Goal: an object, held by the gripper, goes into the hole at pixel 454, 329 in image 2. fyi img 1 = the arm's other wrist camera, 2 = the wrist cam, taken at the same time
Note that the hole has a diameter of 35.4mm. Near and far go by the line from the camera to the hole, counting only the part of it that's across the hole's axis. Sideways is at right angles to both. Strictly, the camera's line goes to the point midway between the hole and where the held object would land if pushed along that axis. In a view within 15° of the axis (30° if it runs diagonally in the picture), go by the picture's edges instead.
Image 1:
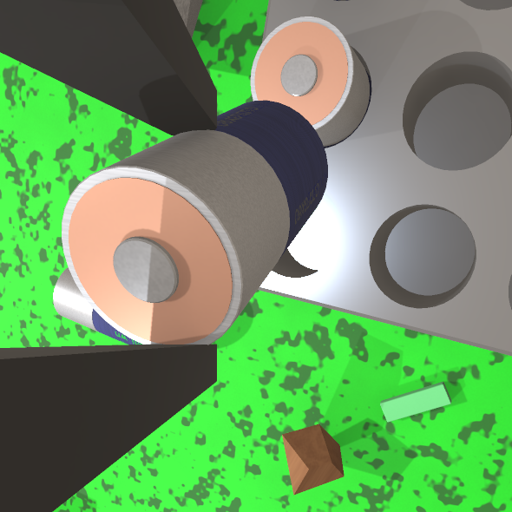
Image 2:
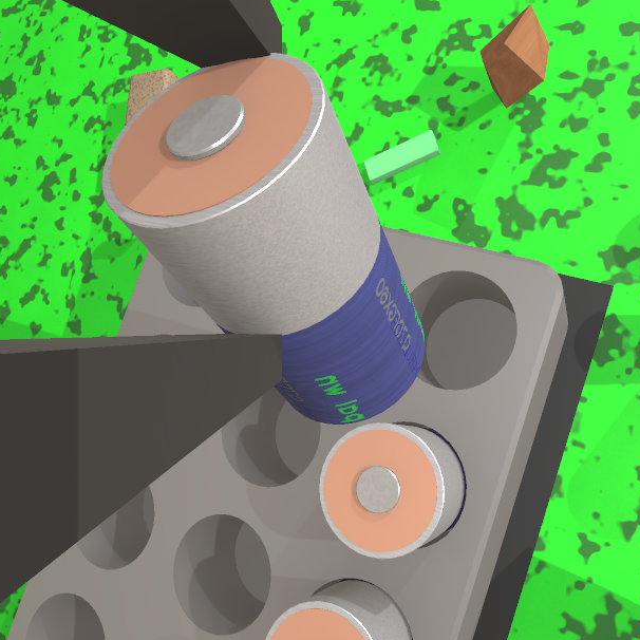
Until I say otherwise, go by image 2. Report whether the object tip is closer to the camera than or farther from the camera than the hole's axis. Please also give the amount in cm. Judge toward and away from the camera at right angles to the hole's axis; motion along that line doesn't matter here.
Farther, 0.23 cm
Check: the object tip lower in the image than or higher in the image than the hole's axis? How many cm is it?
Lower, 1.84 cm
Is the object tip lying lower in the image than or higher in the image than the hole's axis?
Lower
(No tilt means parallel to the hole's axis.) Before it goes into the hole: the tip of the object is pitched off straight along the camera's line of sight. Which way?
Toward the lens
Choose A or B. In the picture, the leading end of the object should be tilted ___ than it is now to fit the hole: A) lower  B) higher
B
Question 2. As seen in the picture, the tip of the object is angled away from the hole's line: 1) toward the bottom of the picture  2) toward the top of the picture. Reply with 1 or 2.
1
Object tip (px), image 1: x=266, y=169
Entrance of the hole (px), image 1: x=294, y=230
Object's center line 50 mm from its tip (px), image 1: x=178, y=243
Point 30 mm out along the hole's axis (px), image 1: x=264, y=230
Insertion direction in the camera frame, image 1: [0.36, -0.19, 0.91]
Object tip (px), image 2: x=349, y=353
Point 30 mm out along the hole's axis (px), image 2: x=430, y=307
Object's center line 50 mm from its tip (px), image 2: x=244, y=188
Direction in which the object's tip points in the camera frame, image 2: [0.31, 0.53, 0.79]
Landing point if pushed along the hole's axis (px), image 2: x=414, y=378
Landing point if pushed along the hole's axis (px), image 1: x=321, y=185
